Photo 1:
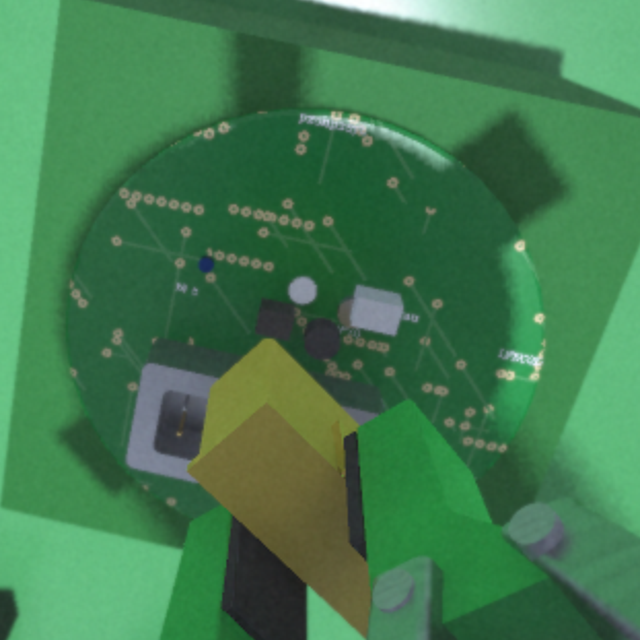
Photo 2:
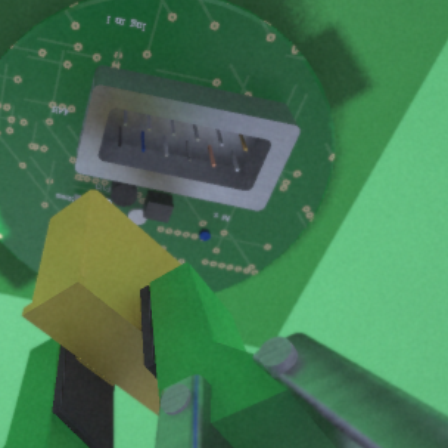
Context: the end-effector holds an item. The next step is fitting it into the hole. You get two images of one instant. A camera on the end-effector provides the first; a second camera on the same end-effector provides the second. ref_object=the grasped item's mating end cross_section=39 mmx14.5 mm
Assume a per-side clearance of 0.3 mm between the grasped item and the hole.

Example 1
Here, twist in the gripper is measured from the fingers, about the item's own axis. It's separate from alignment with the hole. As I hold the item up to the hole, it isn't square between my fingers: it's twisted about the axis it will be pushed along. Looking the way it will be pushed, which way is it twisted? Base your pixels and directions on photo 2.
Counterclockwise
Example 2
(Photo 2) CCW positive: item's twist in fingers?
+6°
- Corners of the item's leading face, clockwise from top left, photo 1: (206, 389), (268, 333), (425, 490), (361, 539)
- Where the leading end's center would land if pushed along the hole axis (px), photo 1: (315, 379)
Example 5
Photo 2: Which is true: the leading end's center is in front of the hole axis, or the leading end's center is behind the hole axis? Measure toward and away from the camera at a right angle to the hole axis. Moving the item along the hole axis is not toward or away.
Behind
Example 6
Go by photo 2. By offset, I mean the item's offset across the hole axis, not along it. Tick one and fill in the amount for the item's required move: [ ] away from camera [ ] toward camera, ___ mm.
Toward camera, 13.1 mm
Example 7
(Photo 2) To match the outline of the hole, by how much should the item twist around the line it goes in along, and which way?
Anticlockwise, 34°.
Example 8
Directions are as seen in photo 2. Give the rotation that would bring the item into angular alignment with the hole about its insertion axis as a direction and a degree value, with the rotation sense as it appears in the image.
anticlockwise 34 deg
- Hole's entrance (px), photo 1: (252, 442)
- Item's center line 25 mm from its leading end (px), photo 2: (125, 344)
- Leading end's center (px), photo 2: (130, 254)
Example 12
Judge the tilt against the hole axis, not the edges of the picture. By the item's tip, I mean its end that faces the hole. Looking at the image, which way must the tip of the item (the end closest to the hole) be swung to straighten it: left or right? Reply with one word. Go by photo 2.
left
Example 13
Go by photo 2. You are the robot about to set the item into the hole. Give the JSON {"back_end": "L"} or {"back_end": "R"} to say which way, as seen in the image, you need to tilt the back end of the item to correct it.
{"back_end": "R"}
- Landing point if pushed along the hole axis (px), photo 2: (129, 198)
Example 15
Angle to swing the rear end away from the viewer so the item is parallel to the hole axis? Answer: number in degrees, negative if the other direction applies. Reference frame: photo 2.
-4
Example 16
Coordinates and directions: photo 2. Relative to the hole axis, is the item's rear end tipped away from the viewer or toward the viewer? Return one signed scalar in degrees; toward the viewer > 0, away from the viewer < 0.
-4
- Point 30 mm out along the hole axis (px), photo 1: (242, 536)
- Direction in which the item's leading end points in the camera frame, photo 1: [0.07, -0.28, 0.96]
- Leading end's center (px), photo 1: (317, 440)
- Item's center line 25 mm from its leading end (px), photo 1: (327, 523)
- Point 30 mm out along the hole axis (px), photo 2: (194, 224)
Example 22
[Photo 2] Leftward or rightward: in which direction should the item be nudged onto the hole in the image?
Rightward
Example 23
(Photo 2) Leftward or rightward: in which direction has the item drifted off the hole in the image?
Leftward
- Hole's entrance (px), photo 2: (182, 150)
